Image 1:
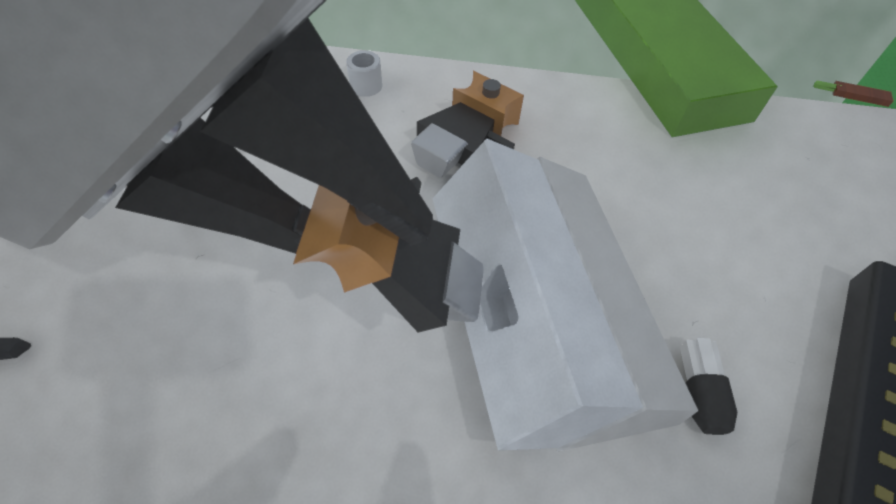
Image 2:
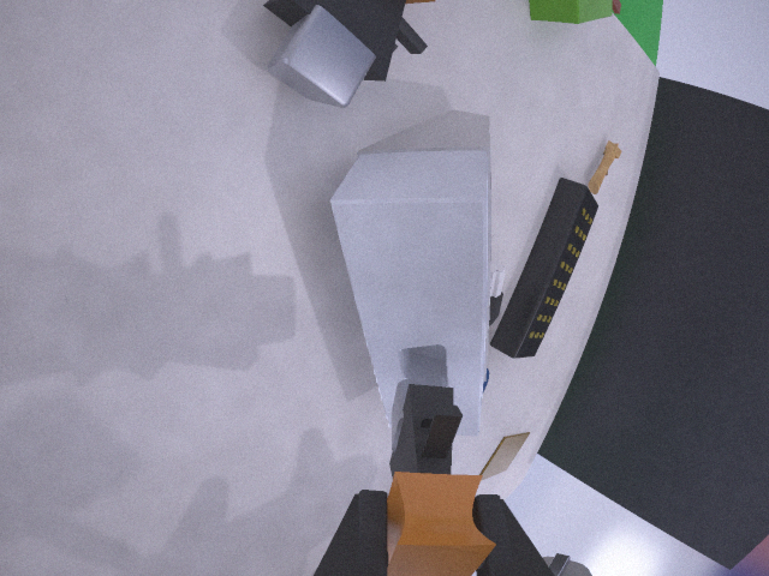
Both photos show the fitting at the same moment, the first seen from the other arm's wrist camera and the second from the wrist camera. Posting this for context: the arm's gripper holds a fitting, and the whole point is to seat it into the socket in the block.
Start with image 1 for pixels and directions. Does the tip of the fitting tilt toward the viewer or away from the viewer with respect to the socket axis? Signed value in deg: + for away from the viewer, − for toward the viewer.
4
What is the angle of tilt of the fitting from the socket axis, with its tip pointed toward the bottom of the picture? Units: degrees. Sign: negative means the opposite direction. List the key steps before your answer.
Tip at [465, 296]
50 mm back along its center line: [353, 222]
If it were straight, that would be at [329, 272]
The difference has a component of 53.2 px toward the top of the picture
At about 3.51 px/mm, that's 53.2 / 3.51 = 15.2 mm
Its back end leans asin(15.2 / 50) = 18° that way, so its tip points toward the bottom of the picture
Answer: 18
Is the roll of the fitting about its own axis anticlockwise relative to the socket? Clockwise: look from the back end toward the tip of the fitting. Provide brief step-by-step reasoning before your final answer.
Across its tip, its midline runs from [461, 324] to [469, 269]
Matched to the socket, that would run from [468, 321] to [463, 272]
So it's rolled about 15° clockwise
Answer: No
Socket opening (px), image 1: [495, 301]
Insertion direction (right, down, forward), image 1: [0.80, 0.18, 0.58]
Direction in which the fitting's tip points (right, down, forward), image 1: [0.66, 0.46, 0.59]
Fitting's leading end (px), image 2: [416, 399]
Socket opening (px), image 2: [423, 367]
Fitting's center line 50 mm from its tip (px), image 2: [427, 542]
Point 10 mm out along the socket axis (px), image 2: [419, 391]
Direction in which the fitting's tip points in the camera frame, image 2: [0.00, -0.48, 0.88]
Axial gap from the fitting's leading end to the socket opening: 13.2 mm
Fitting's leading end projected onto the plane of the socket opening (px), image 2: [422, 366]
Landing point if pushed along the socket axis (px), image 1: [494, 301]
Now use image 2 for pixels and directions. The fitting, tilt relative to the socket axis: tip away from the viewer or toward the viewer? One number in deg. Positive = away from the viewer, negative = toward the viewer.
14
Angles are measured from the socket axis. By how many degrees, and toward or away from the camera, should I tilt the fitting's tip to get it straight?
14 degrees, toward the camera.
